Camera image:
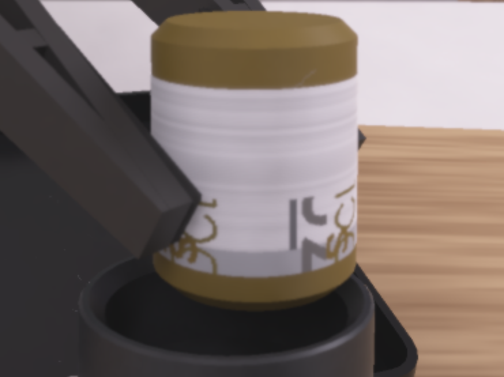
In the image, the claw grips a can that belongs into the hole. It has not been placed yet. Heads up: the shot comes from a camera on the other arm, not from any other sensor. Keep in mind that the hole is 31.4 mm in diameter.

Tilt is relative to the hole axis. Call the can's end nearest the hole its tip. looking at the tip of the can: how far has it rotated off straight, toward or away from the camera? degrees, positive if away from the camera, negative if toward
+2°

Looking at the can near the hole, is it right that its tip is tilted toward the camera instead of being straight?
No

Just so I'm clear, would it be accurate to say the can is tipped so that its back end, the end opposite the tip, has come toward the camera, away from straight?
Yes

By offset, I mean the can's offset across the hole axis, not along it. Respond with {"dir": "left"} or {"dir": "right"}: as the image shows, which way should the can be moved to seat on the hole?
{"dir": "left"}

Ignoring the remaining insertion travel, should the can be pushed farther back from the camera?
No.

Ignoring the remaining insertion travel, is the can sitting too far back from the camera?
Yes.
